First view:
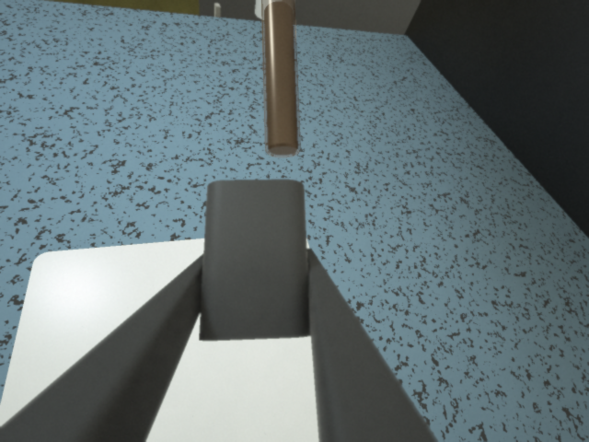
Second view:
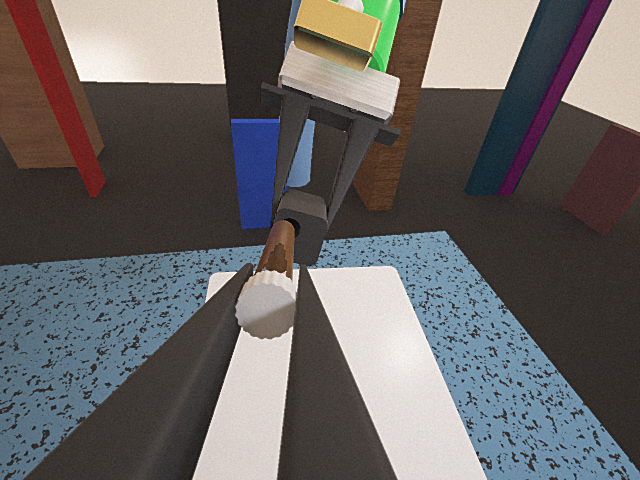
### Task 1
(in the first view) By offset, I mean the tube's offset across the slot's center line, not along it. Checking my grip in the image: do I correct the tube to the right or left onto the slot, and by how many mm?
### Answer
Left, 4 mm
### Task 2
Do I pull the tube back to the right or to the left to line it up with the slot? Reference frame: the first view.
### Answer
left
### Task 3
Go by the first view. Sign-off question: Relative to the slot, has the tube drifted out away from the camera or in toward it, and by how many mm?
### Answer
In toward the camera, 3 mm
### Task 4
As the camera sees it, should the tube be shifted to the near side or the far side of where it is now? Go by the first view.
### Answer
the far side
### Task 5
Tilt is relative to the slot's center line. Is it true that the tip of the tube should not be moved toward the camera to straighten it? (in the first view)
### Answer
No
